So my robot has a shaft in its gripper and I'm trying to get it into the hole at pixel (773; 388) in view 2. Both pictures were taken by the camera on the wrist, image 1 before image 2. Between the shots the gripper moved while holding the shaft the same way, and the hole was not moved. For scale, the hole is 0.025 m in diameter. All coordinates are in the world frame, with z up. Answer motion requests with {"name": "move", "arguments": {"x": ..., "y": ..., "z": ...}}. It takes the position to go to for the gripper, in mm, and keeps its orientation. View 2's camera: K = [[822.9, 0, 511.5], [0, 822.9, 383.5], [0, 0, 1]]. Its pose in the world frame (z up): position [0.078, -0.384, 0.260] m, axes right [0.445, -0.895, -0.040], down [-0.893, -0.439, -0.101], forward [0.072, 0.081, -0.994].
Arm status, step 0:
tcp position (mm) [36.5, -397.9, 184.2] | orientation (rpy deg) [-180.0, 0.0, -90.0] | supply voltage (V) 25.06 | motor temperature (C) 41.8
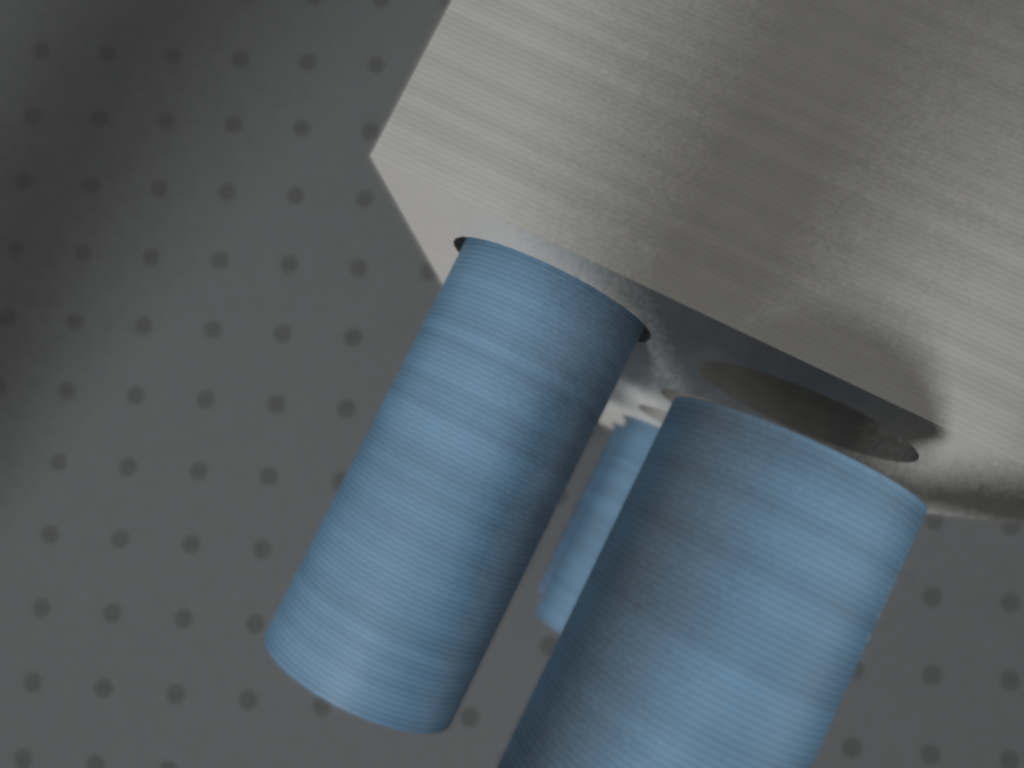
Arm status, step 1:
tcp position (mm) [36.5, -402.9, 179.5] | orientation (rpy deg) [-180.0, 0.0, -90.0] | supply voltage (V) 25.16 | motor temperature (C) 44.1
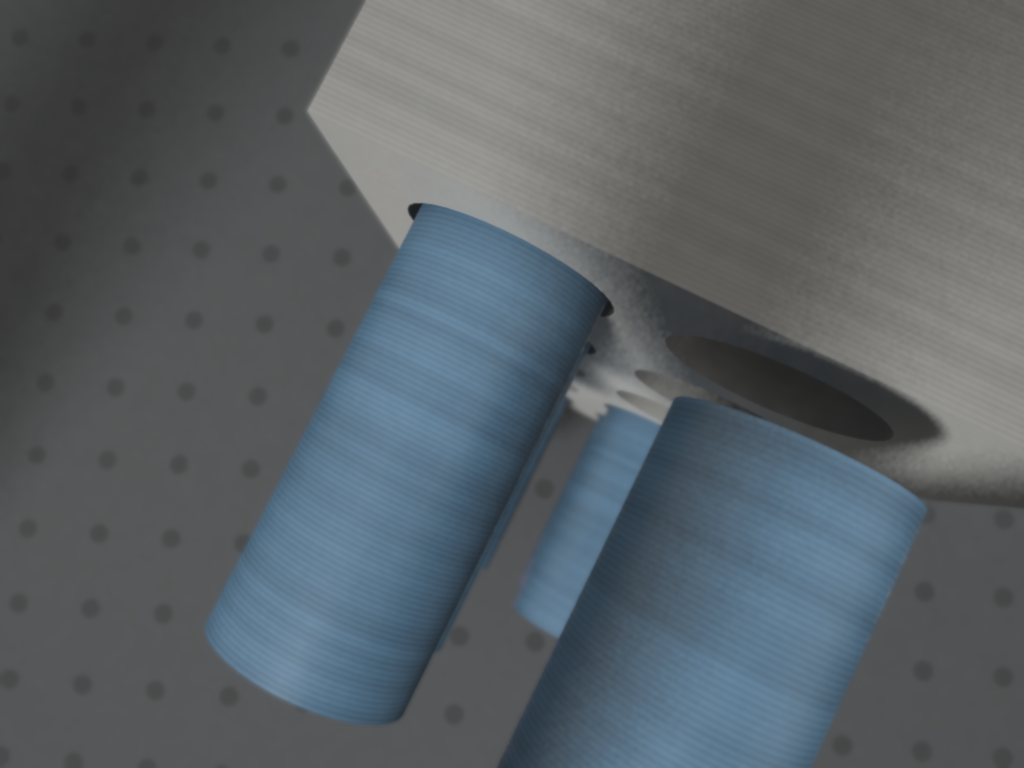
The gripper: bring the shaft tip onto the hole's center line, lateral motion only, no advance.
{"name": "move", "arguments": {"x": 36.5, "y": -402.0, "z": 164.7}}

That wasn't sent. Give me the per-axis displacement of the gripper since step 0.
[0.0, -5.0, -4.7]
